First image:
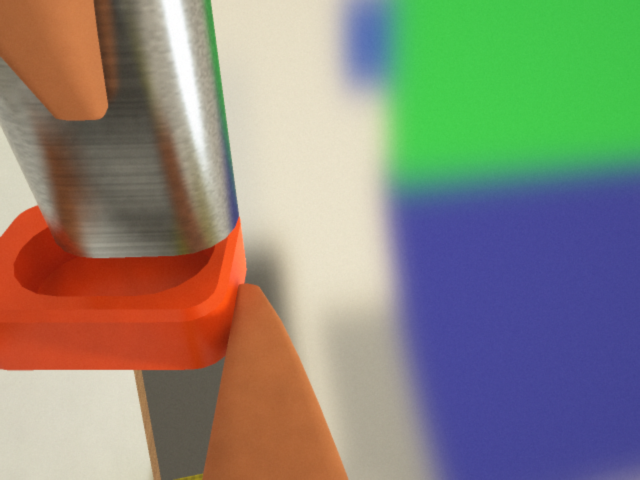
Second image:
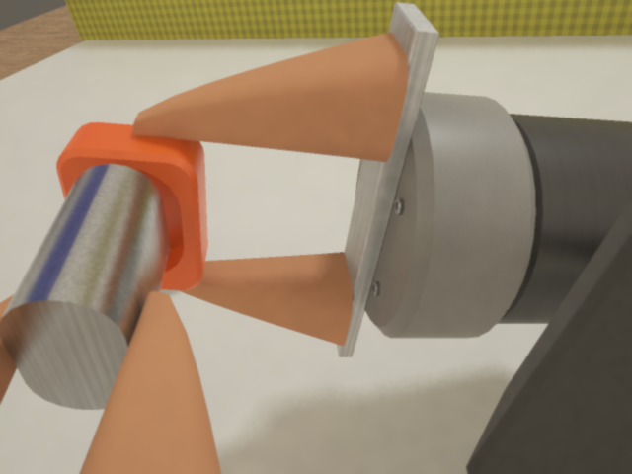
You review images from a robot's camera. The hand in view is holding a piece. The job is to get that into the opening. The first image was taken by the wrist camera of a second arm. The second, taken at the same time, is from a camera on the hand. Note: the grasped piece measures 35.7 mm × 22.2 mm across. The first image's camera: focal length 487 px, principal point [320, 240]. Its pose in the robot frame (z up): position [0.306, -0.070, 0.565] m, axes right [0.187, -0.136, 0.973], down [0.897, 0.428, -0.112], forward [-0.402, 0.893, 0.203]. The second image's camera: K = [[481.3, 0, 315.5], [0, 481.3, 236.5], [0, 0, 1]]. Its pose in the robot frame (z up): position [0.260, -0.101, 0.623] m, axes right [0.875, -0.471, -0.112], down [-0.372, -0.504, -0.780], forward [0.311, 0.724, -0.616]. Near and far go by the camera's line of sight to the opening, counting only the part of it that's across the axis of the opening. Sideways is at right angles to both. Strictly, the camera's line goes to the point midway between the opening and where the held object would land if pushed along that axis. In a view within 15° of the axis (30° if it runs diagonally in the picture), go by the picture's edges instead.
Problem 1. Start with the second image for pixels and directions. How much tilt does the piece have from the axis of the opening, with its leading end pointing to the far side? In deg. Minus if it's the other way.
1.1

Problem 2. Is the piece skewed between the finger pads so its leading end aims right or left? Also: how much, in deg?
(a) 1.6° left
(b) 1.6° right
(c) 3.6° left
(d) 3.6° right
c

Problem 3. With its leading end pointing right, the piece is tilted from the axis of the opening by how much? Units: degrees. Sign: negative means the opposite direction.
-1.8

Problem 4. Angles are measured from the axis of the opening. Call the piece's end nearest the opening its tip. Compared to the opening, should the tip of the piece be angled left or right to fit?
Right.

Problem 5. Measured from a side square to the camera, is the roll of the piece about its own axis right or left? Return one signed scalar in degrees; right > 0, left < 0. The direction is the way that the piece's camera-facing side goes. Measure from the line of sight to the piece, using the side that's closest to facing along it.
-24.4

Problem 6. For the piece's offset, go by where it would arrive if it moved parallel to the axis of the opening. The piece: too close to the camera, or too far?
Too close

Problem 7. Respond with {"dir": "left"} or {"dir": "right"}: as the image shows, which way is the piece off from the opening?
{"dir": "left"}

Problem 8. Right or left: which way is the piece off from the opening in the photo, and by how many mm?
Left, 3.2 mm

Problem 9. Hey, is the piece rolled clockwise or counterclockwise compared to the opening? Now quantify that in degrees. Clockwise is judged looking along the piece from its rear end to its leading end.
counterclockwise, 2.7°

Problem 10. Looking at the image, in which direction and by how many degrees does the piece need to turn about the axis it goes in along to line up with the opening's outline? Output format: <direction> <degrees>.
clockwise 2.7

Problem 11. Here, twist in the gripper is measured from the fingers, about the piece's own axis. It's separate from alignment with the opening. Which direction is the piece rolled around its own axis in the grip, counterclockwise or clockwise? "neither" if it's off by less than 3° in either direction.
neither
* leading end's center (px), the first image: [148, 218]
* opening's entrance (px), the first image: [117, 249]
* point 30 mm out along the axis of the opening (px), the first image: [71, 115]
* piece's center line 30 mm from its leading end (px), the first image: [105, 70]
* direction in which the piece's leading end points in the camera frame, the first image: [-0.01, 0.75, 0.66]
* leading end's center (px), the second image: [123, 221]
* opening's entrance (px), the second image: [135, 226]
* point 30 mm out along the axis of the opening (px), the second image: [105, 303]
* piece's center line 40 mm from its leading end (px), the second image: [80, 341]
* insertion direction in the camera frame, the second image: [-0.05, -0.65, 0.76]
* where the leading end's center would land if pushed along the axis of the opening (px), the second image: [131, 203]
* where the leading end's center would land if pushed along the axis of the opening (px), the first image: [157, 249]
